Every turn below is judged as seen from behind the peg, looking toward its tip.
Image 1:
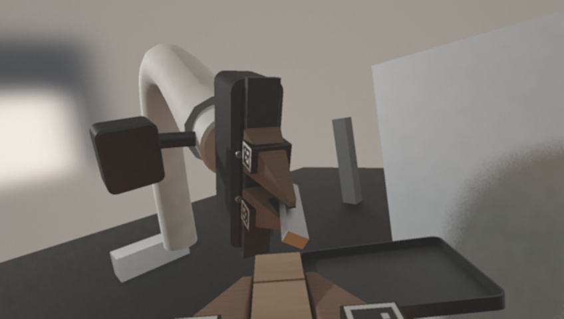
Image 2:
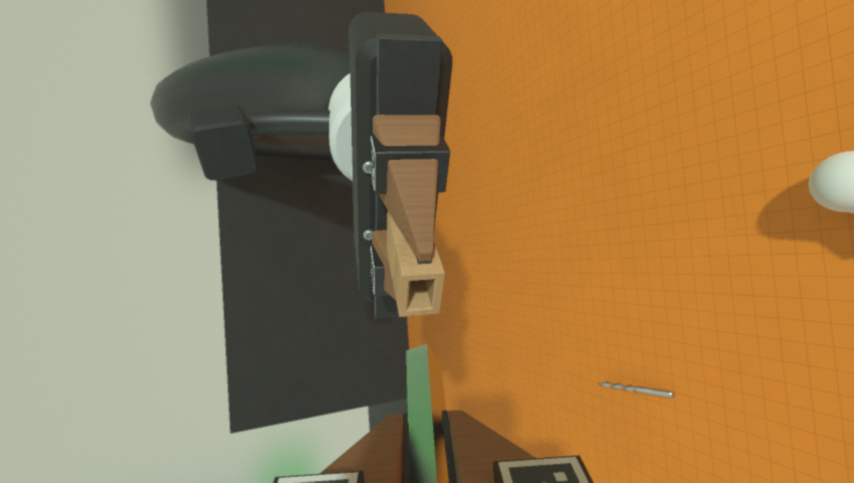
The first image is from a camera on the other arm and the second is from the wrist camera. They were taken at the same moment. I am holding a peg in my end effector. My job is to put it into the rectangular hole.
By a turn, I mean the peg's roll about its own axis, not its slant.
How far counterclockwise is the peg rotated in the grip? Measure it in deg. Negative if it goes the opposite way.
22

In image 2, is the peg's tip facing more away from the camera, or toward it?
Away
